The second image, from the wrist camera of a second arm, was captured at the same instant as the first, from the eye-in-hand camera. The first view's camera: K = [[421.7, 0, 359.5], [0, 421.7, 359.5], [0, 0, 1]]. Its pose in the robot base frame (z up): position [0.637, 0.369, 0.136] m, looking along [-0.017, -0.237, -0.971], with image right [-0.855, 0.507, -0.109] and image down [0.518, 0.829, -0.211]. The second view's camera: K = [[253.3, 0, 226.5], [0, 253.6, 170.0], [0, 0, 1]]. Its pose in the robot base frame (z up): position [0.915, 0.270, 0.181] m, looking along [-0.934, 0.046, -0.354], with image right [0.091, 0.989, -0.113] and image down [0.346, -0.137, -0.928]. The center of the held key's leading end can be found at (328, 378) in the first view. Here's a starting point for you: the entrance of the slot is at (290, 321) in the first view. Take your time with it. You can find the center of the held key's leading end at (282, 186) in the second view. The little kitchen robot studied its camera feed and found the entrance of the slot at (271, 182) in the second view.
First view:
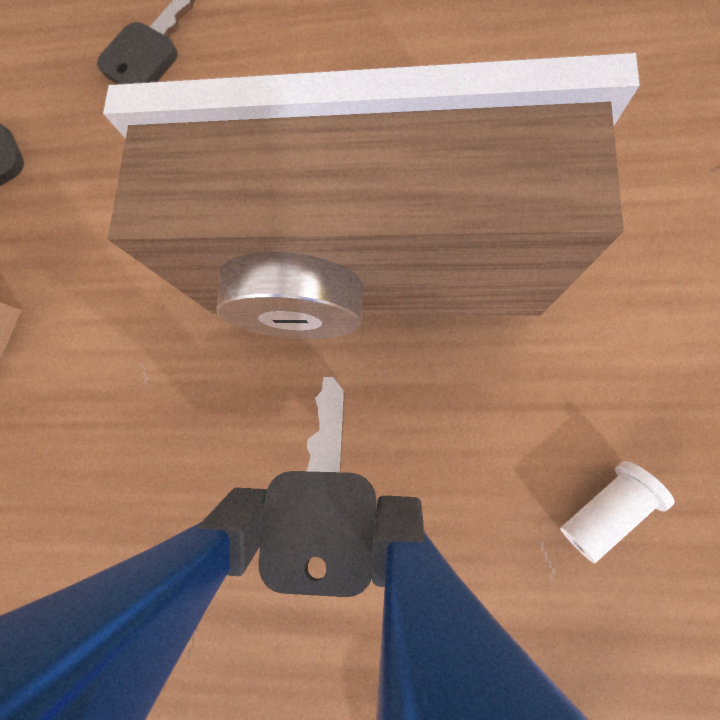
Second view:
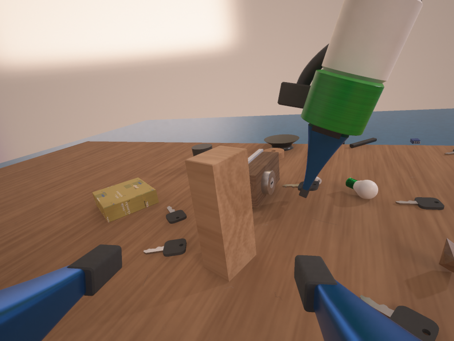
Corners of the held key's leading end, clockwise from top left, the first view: (323, 376), (332, 376), (334, 379), (324, 379)
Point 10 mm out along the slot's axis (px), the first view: (286, 368)
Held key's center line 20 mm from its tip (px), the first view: (322, 474)
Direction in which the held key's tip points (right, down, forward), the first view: [0.04, -0.94, 0.33]
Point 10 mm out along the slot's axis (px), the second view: (280, 183)
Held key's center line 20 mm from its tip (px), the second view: (299, 186)
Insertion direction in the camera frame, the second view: [-0.88, -0.07, 0.47]
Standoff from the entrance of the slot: 10.6 mm
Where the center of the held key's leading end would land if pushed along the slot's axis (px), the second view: (274, 185)
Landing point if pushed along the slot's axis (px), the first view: (331, 330)
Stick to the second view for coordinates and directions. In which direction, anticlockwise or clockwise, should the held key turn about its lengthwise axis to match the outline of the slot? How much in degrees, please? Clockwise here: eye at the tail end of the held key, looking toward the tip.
1° anticlockwise
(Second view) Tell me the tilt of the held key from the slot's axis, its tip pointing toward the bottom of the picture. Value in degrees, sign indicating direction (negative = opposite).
7
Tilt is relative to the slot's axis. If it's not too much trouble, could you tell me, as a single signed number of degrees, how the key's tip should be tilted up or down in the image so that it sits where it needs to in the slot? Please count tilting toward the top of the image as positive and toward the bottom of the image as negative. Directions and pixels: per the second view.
+7°
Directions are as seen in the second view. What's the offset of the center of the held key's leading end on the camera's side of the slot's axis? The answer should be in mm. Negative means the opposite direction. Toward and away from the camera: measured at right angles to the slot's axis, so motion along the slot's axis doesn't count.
-9.6
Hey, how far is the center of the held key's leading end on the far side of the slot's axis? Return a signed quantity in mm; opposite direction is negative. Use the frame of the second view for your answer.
9.6
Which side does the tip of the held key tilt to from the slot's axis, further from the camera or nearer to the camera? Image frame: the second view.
Further
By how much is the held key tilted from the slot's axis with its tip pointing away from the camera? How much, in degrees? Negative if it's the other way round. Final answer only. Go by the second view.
2
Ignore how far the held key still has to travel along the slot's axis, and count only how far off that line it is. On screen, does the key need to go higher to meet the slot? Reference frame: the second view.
Yes
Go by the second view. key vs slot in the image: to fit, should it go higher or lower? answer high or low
high
